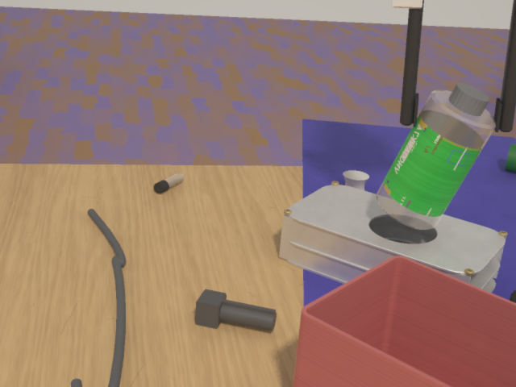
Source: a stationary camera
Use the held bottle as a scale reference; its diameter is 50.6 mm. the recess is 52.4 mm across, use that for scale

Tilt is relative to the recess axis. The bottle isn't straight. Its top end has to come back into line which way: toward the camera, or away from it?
away

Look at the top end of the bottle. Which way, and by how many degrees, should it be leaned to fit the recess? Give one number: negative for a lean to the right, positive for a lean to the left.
+18°

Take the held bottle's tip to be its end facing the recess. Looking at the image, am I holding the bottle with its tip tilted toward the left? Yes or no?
Yes

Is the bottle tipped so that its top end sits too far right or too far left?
right
